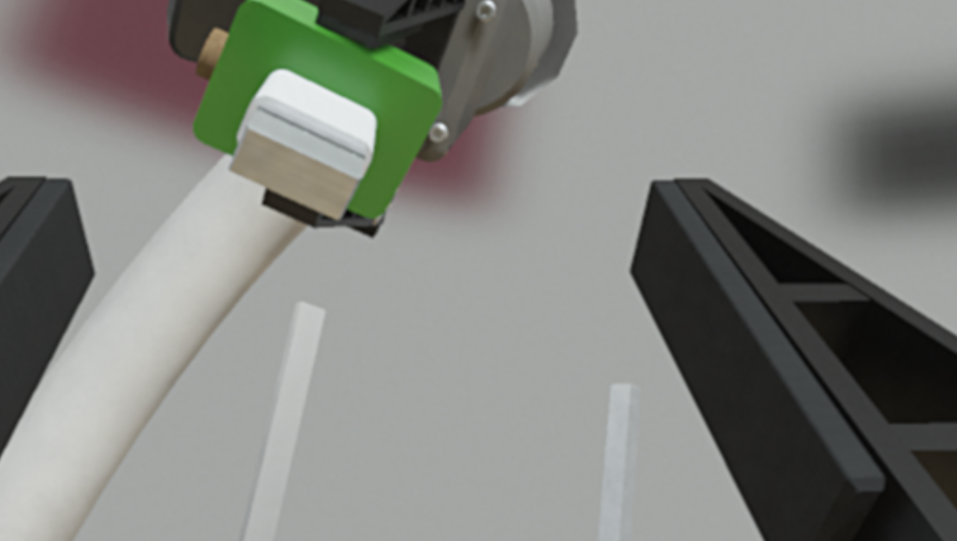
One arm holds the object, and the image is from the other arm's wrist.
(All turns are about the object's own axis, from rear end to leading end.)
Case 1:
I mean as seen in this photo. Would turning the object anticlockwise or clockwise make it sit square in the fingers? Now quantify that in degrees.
7° anticlockwise

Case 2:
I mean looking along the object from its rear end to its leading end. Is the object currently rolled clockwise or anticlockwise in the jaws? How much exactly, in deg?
7° anticlockwise

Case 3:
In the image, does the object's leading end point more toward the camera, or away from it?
toward

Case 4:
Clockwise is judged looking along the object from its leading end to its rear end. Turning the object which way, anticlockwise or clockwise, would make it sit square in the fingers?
anticlockwise

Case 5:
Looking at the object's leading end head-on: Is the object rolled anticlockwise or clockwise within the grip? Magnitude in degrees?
7° clockwise
